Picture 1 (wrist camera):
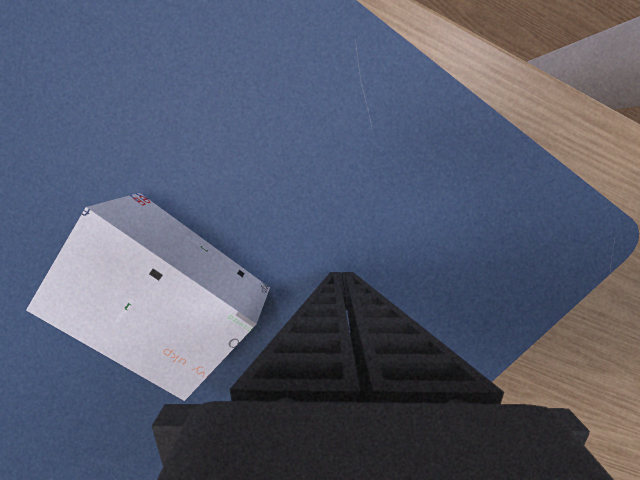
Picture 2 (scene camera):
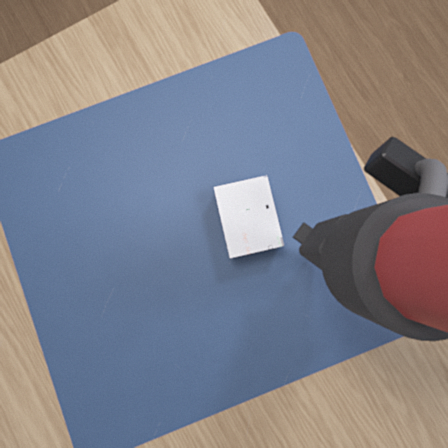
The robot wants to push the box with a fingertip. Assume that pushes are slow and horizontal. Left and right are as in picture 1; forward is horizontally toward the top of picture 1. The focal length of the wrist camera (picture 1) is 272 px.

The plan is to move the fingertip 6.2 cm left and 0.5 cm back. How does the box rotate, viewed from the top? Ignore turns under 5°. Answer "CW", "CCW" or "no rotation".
CW

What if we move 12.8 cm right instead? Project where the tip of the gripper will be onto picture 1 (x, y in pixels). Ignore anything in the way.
[600, 279]
